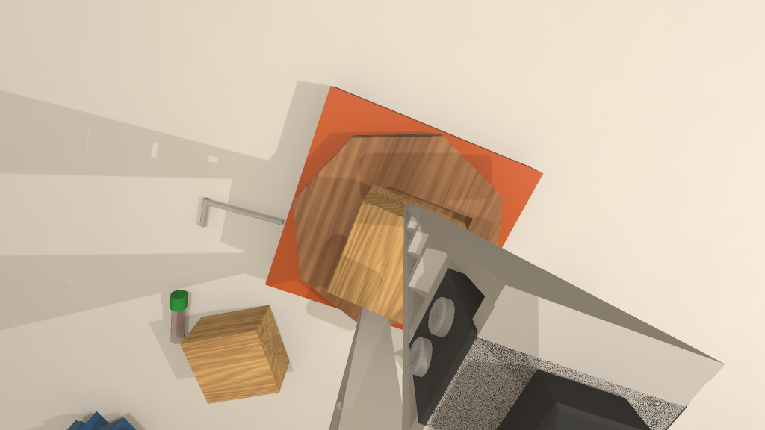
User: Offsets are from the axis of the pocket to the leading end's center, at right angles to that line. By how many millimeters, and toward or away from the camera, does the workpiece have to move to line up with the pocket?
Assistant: 5.3 mm away from the camera.

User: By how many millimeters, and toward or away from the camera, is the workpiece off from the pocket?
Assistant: 5.3 mm toward the camera.

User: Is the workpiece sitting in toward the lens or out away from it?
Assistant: in

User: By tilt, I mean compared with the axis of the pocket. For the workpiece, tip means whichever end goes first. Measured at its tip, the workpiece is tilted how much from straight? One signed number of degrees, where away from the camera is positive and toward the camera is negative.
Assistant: +2°

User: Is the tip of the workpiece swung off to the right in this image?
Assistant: Yes.

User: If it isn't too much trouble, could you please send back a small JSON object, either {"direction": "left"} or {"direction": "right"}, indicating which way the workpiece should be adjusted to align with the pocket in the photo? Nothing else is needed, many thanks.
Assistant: {"direction": "right"}
